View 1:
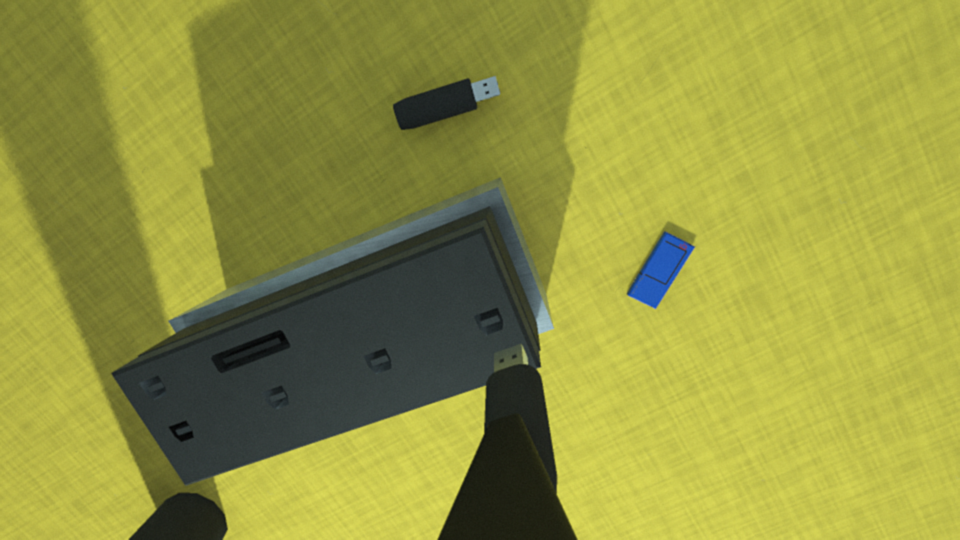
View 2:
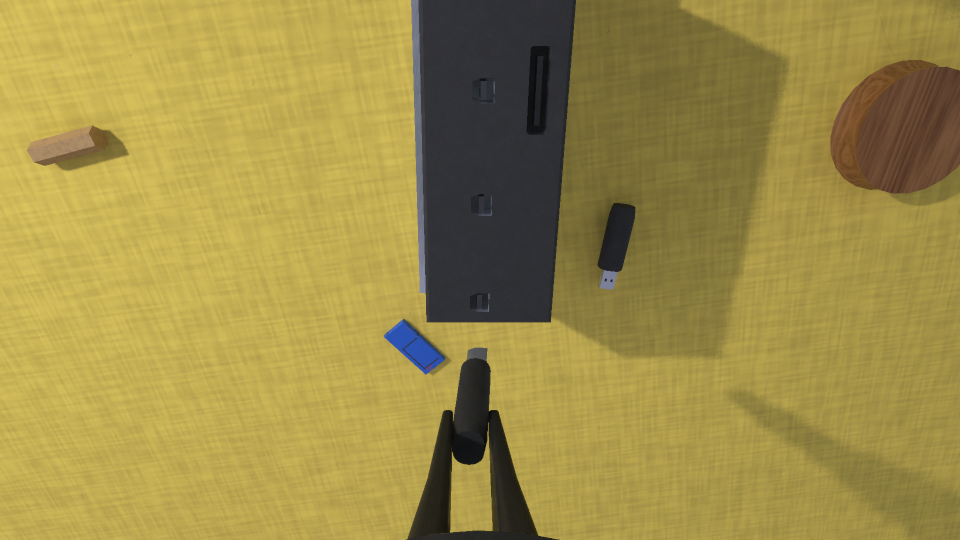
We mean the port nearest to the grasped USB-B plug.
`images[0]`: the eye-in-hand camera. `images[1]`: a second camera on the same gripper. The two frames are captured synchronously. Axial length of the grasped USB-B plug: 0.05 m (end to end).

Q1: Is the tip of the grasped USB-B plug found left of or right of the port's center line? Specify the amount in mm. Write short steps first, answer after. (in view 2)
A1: Tip at x=477, y=356, port at x=479, y=302
Gap along the axis ≈ 29.9 mm
Pushed straight in, it lands at x=476, y=318
Its miss has a component of 4.2 px left
Scale that way ≈ 2.37 px/mm
Offset = 4.2 / 2.37 = 1.8 mm
Answer: left, 1.8 mm

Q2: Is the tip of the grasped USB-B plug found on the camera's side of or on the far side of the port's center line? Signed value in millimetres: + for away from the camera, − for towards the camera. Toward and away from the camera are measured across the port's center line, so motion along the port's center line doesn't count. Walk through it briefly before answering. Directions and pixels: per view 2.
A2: View 2: tip at x=477, y=356, port at x=479, y=302
View 1: tip at x=512, y=358, port at x=489, y=322
Let g be the gap along the axis, d the offset away from view 2's camera, and s the offset to the right in view 2
s ≈ -1.8 mm
In view 2 it looks 20.0 mm out along the axis: 0.45 g + 0.89 d + 0.01 s = 20.0
In view 1 it looks 9.2 mm out along the axis: 0.38 g - 0.48 d - 0.79 s = 9.2
Solving: g = 29.8 mm, d = 7.4 mm
Answer: 7.4

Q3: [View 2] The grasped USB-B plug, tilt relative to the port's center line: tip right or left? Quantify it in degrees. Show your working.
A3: Tip at x=477, y=356
30 mm back along its center line: x=472, y=405
If it were straight, that would be at x=479, y=406
The difference has a component of 6.8 px left
At about 3.08 px/mm, that's 6.8 / 3.08 = 2.2 mm
Its tail end leans asin(2.2 / 30) = 4° that way, so its tip points right
Answer: right, 4°

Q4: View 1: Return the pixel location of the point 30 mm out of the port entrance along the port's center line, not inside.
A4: x=485, y=363

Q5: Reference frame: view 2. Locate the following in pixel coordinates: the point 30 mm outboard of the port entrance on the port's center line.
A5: x=481, y=338

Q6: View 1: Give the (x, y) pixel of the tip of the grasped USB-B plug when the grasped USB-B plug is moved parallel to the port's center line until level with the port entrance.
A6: x=512, y=318

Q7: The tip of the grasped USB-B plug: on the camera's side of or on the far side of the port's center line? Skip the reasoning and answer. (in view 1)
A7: camera's side
